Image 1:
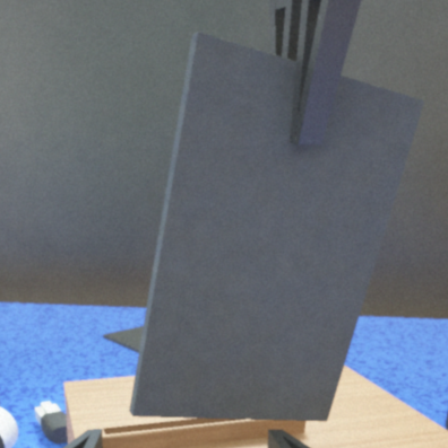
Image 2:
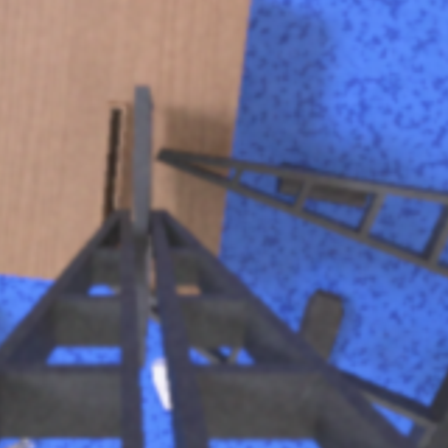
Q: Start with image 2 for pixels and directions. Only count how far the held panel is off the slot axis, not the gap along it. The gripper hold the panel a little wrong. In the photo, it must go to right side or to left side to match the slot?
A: Left side

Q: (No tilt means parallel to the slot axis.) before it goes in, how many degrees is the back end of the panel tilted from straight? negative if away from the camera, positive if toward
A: +10°

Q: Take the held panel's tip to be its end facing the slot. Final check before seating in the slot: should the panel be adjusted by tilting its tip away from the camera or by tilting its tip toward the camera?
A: It should be adjusted by tilting its tip 10° toward the camera.

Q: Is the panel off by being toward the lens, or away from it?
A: Toward the lens, 6 mm.

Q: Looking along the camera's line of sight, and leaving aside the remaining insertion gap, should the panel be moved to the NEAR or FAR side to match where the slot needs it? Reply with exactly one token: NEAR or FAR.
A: FAR

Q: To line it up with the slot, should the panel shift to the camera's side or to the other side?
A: the other side

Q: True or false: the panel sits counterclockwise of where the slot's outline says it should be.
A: True.
